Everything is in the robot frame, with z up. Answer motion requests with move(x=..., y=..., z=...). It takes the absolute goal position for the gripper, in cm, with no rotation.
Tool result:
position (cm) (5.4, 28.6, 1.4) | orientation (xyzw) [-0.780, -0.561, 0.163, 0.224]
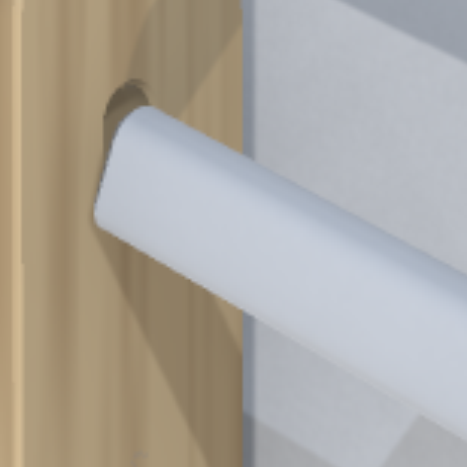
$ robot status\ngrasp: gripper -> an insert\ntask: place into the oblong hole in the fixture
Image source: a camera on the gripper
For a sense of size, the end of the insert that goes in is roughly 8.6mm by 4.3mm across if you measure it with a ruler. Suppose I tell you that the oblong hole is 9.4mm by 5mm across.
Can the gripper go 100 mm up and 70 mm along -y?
move(x=5.4, y=21.6, z=11.4)
